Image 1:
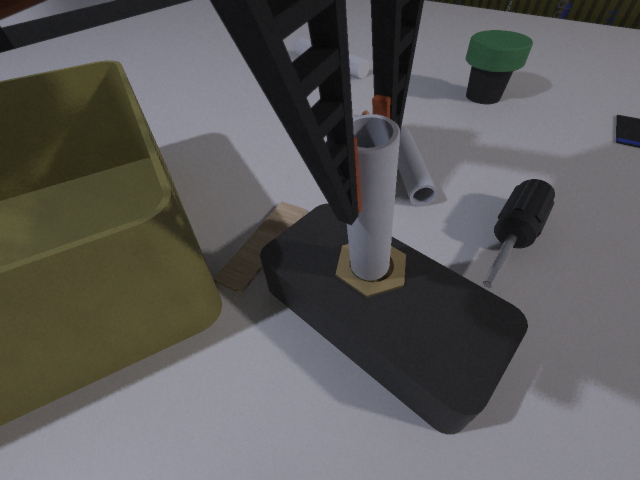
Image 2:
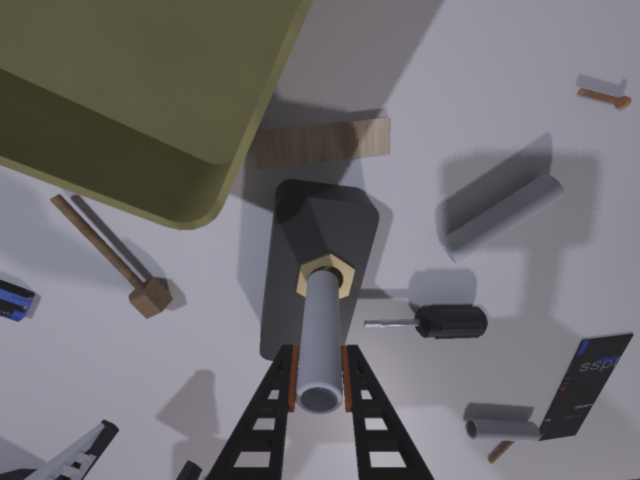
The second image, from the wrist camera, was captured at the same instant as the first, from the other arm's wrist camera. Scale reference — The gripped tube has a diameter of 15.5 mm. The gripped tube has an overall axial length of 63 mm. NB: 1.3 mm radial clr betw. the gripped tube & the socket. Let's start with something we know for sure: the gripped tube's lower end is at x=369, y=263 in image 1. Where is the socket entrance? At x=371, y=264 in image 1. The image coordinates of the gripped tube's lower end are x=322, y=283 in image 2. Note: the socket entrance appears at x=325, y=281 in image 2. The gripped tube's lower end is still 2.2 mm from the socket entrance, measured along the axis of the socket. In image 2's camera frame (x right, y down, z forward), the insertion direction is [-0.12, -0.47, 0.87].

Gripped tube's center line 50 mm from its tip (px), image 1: x=369, y=171
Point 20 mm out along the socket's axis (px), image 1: x=375, y=230
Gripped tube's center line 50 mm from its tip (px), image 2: x=320, y=366
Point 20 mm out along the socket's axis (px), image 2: x=331, y=307
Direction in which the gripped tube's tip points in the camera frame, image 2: [0.03, -0.47, 0.88]
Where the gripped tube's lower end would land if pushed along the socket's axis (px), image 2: x=322, y=281
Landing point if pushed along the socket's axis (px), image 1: x=369, y=266

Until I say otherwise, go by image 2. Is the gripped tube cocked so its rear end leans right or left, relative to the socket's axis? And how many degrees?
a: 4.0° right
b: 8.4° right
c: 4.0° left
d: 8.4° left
d

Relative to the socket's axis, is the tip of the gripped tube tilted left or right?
Right

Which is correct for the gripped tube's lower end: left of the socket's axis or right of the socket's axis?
Left

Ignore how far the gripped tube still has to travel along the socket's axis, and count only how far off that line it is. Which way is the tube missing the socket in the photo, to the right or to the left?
It's missing it to the left.

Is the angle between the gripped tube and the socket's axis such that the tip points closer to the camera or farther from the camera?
Farther
